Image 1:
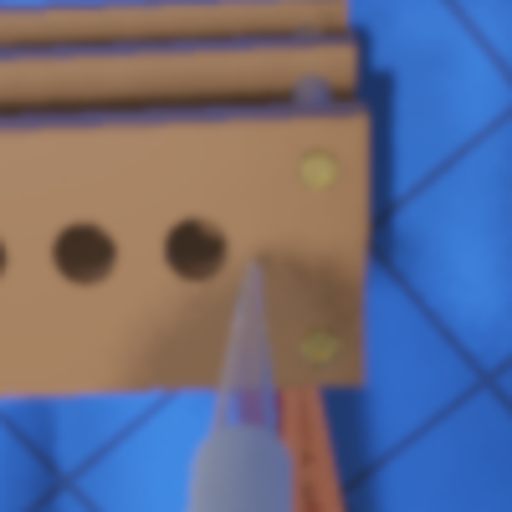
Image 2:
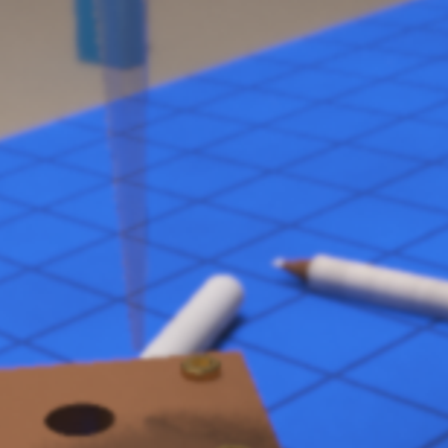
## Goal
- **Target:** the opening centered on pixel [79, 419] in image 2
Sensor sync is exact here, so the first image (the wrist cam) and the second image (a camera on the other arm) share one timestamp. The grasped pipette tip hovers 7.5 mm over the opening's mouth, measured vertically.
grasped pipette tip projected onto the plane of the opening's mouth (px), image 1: (252, 243)
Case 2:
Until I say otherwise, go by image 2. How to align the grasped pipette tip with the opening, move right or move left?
left
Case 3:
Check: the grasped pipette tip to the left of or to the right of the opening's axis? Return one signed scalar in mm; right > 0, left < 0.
6.5
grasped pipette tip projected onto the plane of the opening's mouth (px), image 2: (140, 413)
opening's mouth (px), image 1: (195, 249)
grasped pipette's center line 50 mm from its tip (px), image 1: (243, 447)
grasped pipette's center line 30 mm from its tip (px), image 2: (124, 64)
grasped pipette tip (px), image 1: (252, 266)
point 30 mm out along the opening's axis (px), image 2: (66, 148)
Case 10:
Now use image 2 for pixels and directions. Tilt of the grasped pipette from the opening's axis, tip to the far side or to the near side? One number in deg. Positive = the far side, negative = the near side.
-1
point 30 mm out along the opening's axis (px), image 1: (190, 349)
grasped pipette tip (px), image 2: (138, 349)
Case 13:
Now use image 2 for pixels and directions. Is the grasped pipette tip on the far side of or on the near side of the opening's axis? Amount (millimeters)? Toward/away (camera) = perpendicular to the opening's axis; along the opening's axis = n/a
far side, 0.9 mm
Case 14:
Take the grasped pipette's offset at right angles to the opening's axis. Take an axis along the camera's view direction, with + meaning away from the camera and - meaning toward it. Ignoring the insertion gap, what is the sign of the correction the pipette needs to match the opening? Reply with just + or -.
-
